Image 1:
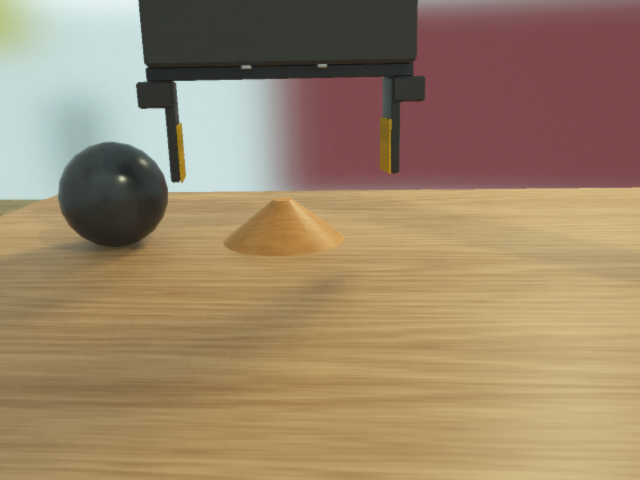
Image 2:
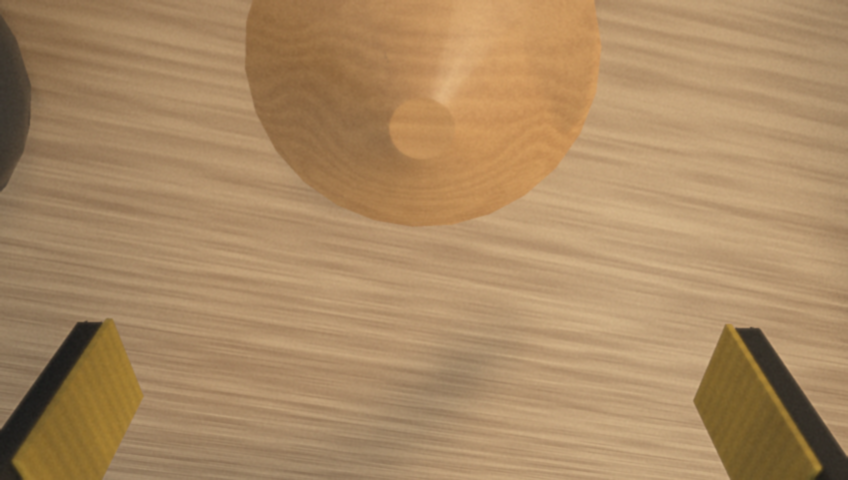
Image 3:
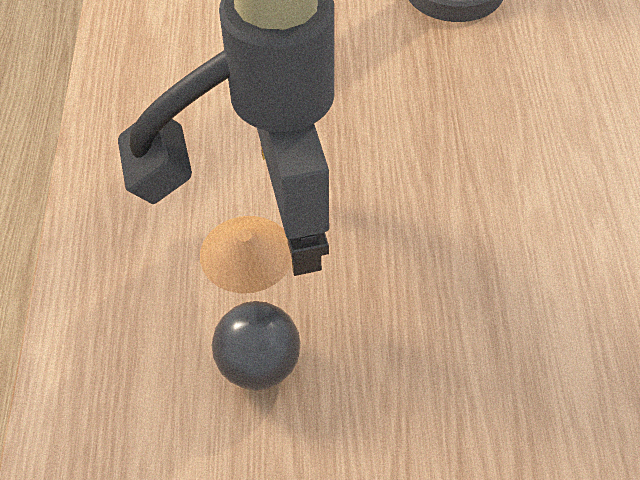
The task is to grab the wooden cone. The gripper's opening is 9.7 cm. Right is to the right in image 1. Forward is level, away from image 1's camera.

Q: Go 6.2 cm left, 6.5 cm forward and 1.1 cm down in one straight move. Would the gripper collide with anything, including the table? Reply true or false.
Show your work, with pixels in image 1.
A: Path of the gripper's tip: (286, 175) to (189, 178)
Height above the table: 4.1 cm to 3.0 cm
After 2.5 cm, a finger hits the ball at (150, 175).
Answer: true
